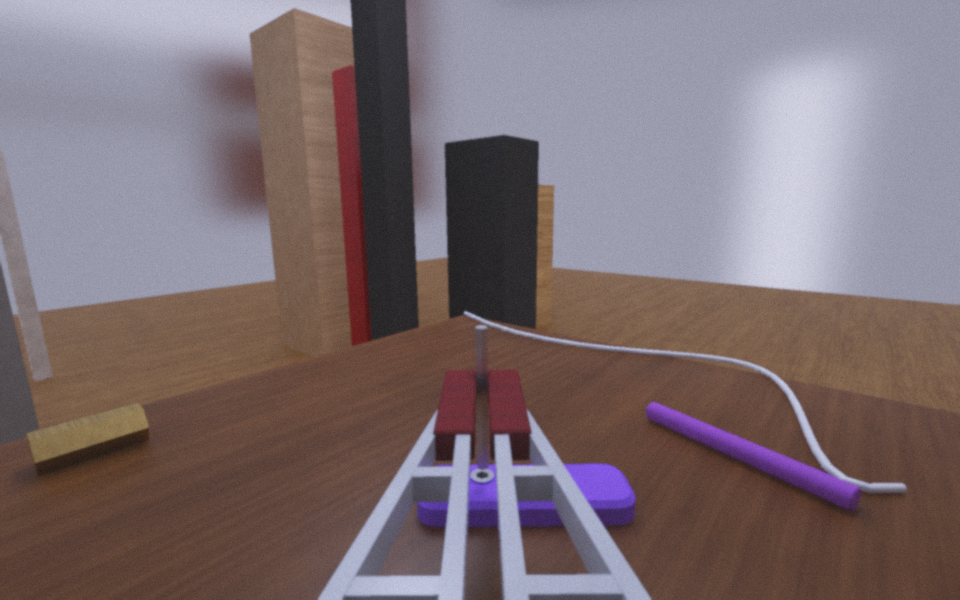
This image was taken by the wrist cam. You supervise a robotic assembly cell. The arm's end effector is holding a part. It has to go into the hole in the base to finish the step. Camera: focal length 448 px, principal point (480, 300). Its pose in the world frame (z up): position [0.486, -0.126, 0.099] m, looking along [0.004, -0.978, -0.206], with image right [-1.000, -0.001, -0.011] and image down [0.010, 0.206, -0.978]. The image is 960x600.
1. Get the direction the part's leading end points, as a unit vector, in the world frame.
[0.00, 0.00, -1.00]
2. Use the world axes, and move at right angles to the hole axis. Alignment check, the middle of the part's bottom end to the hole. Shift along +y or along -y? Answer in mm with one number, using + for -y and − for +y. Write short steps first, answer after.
Move right ≈ -0.2 mm, along [-1.00, 0.00, 0.00]
Move farther from the camera ≈ 5.0 mm, along [0.00, -1.00, 0.00]
y: -0.2 × 0.0 + 5.0 × -1.0 = -5.0 mm
Final answer: +5.0
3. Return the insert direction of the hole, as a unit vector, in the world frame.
[0.00, 0.00, -1.00]
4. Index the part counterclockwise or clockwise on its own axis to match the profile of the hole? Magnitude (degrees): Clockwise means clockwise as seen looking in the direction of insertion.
Hard to tell from this view: somewhere between 29 deg clockwise and 4 deg counterclockwise. A closer look or another angle would help.
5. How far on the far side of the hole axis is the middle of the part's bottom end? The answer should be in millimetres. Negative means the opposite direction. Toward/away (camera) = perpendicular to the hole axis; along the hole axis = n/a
-5.0
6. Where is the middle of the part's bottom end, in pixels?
(482, 467)
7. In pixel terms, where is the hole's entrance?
(482, 474)
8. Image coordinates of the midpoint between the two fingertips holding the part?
(481, 381)
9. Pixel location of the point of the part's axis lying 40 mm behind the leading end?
(481, 350)
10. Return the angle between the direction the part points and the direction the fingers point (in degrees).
90 deg
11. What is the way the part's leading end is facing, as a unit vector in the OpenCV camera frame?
[0.01, 0.98, 0.21]
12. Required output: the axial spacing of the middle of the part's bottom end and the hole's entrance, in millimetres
6.1 mm
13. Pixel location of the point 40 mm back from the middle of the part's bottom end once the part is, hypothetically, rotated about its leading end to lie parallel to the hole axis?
(481, 350)
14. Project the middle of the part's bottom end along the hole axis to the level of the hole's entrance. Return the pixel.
(483, 483)
